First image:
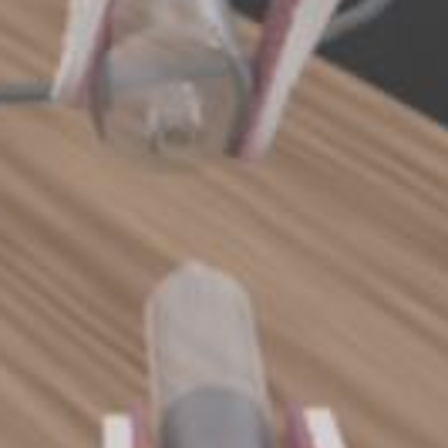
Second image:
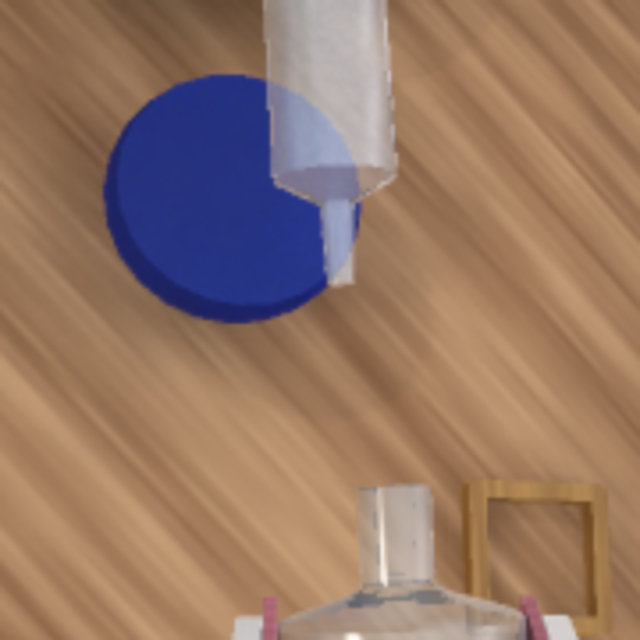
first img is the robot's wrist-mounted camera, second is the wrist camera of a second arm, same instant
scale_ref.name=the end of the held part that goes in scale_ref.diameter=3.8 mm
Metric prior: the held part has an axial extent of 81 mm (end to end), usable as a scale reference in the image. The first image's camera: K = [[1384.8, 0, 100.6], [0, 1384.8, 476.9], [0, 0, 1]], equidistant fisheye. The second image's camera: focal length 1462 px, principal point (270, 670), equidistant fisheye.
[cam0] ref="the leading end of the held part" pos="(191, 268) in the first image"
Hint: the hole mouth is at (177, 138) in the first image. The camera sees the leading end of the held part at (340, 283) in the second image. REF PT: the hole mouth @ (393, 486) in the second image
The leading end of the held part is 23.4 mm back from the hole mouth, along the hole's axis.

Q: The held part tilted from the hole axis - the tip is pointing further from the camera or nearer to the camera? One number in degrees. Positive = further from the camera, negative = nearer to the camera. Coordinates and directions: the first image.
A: +1
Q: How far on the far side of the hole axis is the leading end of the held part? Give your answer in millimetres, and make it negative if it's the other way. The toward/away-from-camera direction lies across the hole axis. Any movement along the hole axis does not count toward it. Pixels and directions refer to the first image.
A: +10
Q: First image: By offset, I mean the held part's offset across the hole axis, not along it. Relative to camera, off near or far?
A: Far
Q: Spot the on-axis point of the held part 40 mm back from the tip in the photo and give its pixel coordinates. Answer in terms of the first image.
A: (213, 434)
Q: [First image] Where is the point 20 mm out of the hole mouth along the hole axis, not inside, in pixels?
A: (185, 197)
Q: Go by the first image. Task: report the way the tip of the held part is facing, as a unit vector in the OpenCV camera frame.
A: [-0.01, -0.61, 0.79]
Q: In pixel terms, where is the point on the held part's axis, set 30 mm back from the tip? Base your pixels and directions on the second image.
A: (326, 31)
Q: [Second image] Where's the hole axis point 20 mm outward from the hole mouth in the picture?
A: (382, 299)
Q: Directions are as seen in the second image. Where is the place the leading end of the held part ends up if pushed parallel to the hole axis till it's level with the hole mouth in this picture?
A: (352, 490)
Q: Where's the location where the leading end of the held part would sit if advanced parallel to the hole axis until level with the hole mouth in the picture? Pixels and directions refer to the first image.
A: (181, 195)
